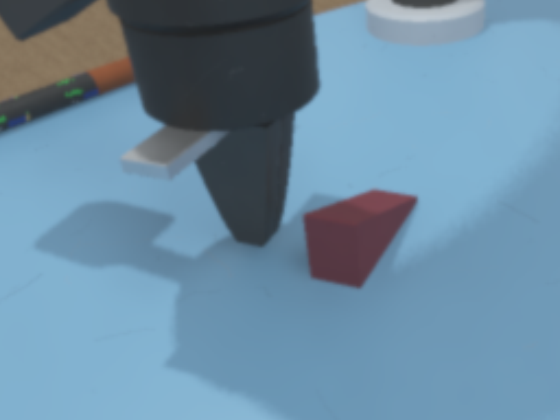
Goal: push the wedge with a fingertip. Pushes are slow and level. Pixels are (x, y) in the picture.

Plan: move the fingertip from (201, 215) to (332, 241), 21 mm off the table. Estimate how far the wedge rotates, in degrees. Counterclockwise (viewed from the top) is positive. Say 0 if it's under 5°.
29
